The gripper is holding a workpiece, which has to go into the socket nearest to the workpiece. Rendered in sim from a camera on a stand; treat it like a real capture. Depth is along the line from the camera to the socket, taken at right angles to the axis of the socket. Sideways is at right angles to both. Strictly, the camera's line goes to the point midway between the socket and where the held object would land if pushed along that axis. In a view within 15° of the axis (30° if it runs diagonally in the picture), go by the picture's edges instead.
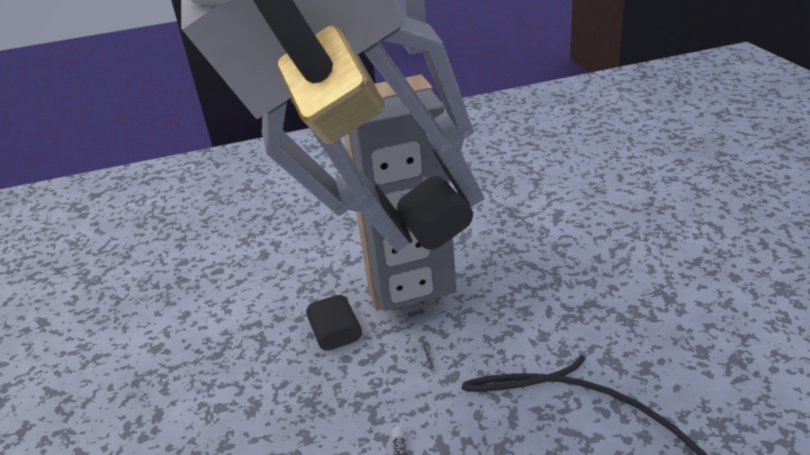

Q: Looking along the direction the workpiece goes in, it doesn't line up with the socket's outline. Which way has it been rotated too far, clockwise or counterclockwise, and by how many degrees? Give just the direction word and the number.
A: counterclockwise 24

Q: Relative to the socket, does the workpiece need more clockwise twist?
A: Yes.

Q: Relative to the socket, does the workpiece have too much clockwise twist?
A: No.

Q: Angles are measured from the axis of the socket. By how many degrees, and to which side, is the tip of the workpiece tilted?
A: 5° to the left

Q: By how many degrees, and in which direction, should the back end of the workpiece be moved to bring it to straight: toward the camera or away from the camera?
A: 5°, away from the camera
